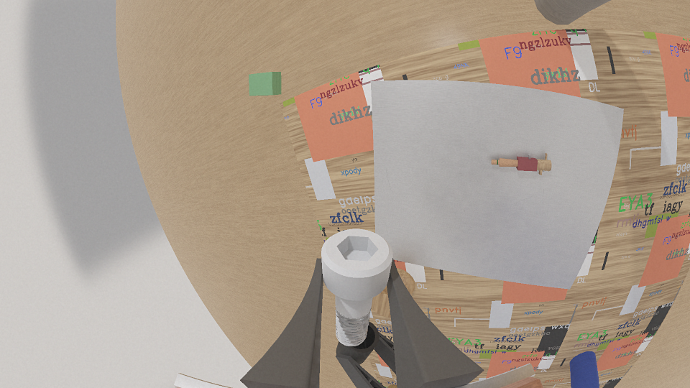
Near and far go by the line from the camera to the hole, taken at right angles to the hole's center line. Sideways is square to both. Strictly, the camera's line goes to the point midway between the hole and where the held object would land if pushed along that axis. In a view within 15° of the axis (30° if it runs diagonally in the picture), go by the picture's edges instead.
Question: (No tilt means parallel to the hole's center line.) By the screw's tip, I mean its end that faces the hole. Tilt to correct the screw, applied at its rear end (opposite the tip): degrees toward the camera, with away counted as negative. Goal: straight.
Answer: 5.3°

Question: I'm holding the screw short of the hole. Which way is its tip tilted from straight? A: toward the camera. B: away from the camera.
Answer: A

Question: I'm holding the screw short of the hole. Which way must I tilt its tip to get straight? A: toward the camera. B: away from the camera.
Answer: B

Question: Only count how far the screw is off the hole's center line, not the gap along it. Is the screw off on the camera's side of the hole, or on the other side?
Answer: the camera's side

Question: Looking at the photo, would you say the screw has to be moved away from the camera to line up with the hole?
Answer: Yes

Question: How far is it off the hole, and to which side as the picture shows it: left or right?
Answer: 6.3 mm to the left

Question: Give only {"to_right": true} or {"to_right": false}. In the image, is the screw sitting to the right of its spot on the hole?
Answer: {"to_right": false}

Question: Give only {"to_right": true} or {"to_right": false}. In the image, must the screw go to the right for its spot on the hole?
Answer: {"to_right": true}

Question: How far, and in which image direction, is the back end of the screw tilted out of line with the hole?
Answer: 8.4° to the left

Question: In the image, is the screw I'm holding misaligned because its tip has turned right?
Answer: Yes

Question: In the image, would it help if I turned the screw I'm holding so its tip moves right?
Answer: No
